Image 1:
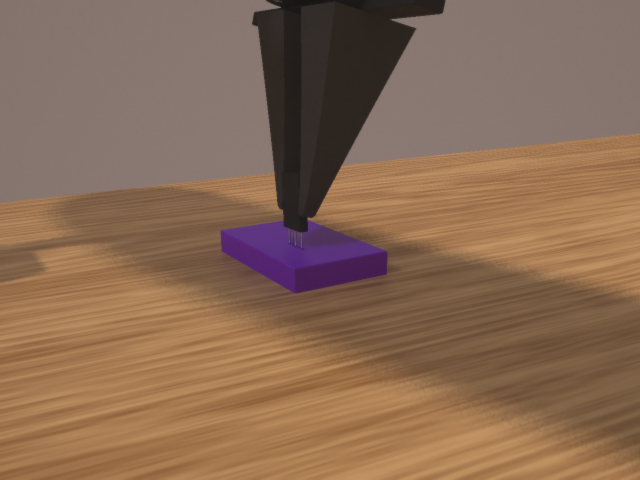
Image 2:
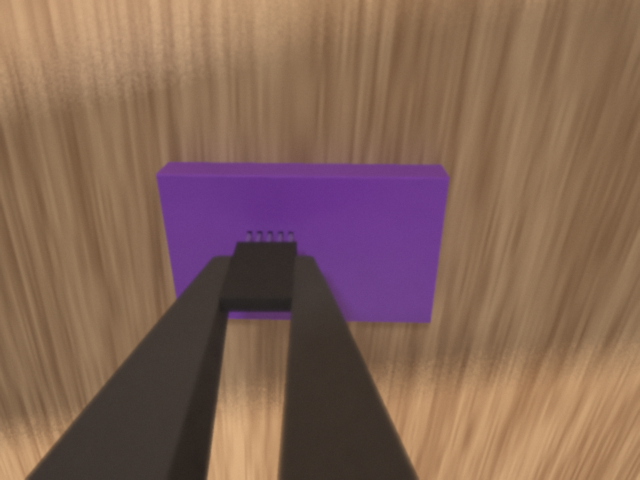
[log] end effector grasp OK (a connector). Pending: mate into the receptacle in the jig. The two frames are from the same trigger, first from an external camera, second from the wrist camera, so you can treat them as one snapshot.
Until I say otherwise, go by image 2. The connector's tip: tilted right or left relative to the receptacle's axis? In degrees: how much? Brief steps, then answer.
Tip at (270, 234)
20 mm back along its center line: (261, 278)
If it were straight, that would be at (257, 277)
The difference has a component of 3.5 px right
At about 4.88 px/mm, that's 3.5 / 4.88 = 0.7 mm
Its tail end leans asin(0.7 / 20) = 2° that way, so its tip points left
So: 2° left

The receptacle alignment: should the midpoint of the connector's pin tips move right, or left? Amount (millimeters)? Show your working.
Tip at (270, 234), receptacle at (270, 233)
Gap along the axis ≈ 0.3 mm
Pushed straight in, it lands at (270, 234)
Its miss has a component of 0.1 px right
Scale that way ≈ 4.12 px/mm
Offset = 0.1 / 4.12 = 0.0 mm
So: 0.0 mm
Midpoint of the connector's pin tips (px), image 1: (296, 245)
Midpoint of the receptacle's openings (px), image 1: (296, 246)
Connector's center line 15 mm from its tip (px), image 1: (294, 208)
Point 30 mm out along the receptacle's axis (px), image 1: (293, 171)
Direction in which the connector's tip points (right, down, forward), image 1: [0.03, 0.97, 0.23]
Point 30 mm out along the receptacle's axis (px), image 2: (249, 304)
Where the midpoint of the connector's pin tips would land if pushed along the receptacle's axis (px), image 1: (296, 246)
